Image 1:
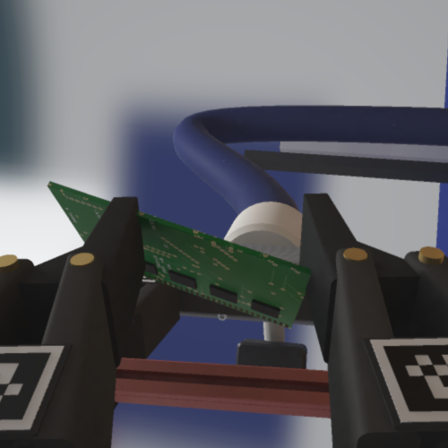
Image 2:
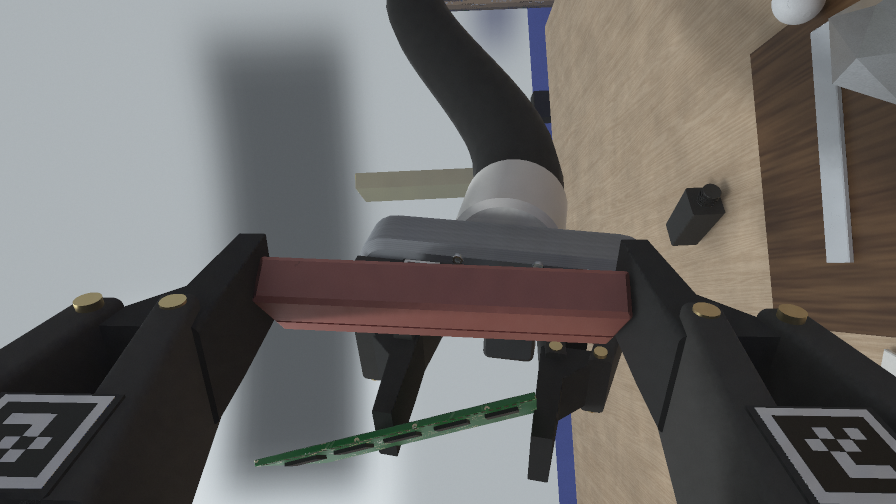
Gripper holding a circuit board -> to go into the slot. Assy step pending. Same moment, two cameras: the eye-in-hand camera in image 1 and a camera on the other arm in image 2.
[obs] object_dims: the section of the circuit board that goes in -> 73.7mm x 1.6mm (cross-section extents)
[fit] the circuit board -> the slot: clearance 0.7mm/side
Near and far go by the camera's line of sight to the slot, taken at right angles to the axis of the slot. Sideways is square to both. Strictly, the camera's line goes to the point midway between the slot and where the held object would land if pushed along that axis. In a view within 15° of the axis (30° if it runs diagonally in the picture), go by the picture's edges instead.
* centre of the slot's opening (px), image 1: [217, 380]
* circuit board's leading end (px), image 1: [190, 290]
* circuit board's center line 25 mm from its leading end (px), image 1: [183, 264]
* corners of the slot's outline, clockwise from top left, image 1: [109, 368], [333, 383], [333, 393], [107, 377]
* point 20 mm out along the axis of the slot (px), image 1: [207, 364]
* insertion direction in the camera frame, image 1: [0.12, 0.51, 0.85]
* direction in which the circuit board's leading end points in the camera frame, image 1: [0.00, 0.45, 0.89]
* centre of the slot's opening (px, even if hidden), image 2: [444, 316]
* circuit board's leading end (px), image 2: [392, 429]
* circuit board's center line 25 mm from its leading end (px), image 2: [413, 433]
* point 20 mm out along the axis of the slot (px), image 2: [446, 335]
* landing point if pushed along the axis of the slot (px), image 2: [388, 427]
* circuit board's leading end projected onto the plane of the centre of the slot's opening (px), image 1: [193, 298]
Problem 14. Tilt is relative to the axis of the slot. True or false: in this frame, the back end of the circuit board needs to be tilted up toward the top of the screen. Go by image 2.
False
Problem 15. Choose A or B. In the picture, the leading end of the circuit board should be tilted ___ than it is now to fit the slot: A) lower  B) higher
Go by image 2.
B
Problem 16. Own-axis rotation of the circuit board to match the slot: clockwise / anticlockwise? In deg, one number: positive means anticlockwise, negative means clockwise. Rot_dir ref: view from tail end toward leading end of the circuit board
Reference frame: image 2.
+15
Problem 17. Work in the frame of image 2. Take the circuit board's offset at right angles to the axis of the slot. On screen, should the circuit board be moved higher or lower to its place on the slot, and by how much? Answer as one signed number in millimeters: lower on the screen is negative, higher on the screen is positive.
+27.5 mm
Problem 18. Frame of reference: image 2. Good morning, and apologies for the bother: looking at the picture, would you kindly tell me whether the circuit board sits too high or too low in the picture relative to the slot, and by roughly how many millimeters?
Too low, by 27.5 mm
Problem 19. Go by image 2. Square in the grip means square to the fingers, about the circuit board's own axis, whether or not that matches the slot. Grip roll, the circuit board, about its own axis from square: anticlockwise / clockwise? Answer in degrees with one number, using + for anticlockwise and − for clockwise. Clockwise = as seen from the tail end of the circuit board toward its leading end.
-21
